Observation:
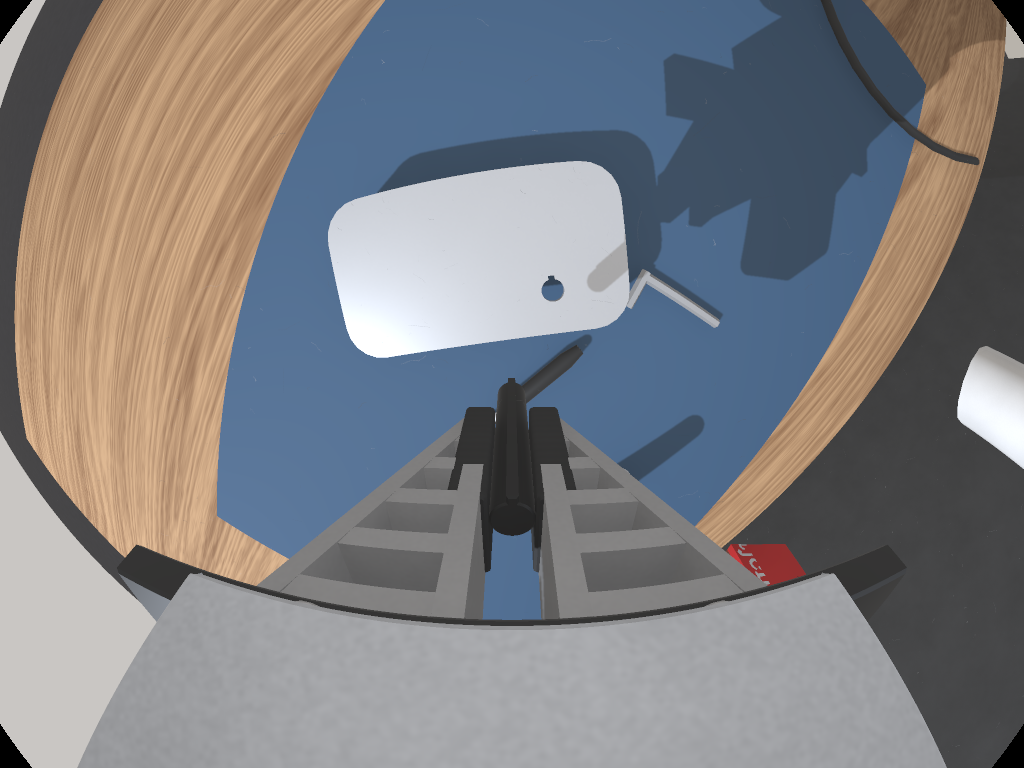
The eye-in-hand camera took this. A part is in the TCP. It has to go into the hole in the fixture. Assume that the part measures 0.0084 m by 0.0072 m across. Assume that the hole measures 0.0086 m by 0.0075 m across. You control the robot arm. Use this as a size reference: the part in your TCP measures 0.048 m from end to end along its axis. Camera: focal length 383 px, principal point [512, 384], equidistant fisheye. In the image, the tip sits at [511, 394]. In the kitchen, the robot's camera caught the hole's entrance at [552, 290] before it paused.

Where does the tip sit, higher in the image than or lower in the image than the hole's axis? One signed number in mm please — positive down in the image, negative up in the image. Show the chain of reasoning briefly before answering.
Tip at [511, 394], hole at [552, 290]
Gap along the axis ≈ 31.3 mm
Pushed straight in, it lands at [511, 356]
Its miss has a component of 67.0 px down in the image
Scale that way ≈ 2.95 px/mm
Offset = 67.0 / 2.95 = 22.7 mm
=> 22.7
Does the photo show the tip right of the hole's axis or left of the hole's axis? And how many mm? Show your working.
Tip at [511, 394], hole at [552, 290]
Gap along the axis ≈ 31.3 mm
Pushed straight in, it lands at [511, 356]
Its miss has a component of 40.8 px left
Scale that way ≈ 3.04 px/mm
Offset = 40.8 / 3.04 = 13.4 mm
=> left, 13.4 mm
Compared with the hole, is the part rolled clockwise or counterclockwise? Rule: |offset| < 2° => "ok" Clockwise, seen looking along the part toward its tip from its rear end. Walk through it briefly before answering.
Across its tip, its midline runs from [497, 394] to [525, 394]
Matched to the hole, that would run from [498, 396] to [525, 392]
So it's rolled about 8° clockwise
=> clockwise
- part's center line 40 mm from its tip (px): [512, 489]
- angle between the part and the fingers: 0°
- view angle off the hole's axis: 10°
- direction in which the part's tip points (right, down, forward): [0.00, -0.38, 0.93]
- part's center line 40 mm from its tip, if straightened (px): [512, 489]
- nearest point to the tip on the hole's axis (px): [566, 308]
